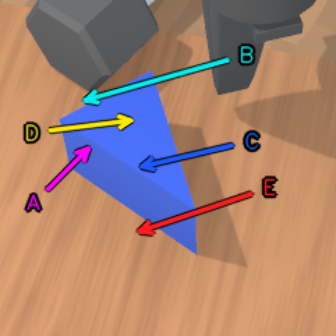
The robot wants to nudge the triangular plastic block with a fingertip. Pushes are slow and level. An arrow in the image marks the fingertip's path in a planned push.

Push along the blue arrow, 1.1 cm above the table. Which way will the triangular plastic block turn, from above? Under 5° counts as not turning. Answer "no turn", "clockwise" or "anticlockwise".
no turn
